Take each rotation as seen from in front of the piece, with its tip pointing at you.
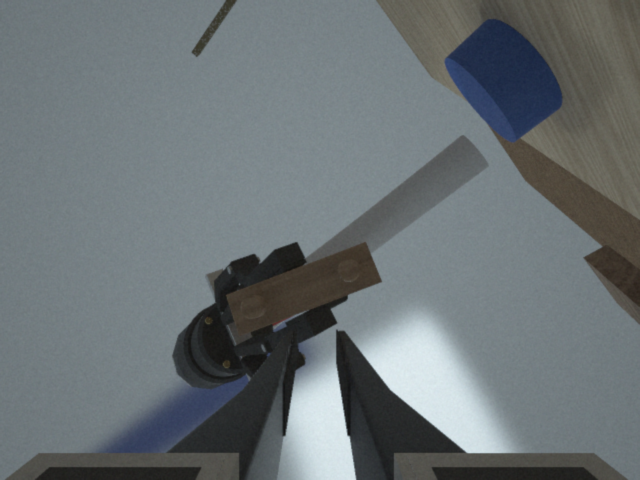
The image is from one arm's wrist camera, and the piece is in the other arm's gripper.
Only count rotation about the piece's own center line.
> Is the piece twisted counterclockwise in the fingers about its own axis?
no

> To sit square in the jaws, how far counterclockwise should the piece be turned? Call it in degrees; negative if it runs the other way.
+6.1
